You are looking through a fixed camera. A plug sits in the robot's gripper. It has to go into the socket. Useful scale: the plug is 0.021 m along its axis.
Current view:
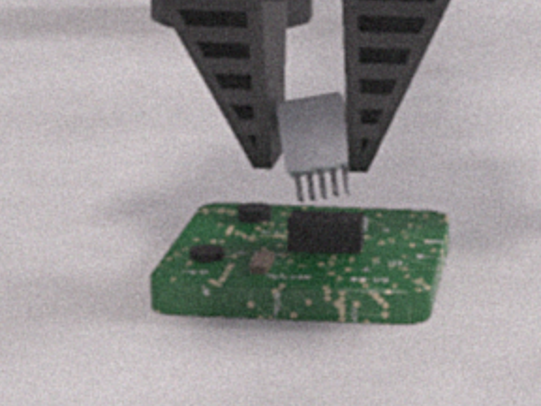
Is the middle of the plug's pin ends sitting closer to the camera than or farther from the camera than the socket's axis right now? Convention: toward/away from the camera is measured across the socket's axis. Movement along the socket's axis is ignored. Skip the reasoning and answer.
Farther
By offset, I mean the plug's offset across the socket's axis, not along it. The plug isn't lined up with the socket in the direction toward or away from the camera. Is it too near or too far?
Too far
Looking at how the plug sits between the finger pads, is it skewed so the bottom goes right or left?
Right
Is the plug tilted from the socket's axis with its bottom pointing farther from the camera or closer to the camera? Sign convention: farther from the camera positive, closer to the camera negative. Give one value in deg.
-27
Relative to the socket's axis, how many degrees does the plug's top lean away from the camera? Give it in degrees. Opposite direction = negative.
27
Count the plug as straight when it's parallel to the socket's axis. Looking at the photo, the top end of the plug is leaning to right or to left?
left
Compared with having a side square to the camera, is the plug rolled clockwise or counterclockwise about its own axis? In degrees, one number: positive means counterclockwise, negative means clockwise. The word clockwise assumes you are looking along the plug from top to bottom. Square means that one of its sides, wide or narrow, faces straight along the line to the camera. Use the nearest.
-9
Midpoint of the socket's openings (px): [326, 216]
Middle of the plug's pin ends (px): [324, 197]
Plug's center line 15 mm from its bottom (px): [314, 128]
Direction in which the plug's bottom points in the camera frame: [0.15, 0.98, -0.11]
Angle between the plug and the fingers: 28°
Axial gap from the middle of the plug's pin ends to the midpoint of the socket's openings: 3 mm
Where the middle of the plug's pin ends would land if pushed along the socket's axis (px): [324, 213]
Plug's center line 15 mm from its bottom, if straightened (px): [324, 127]
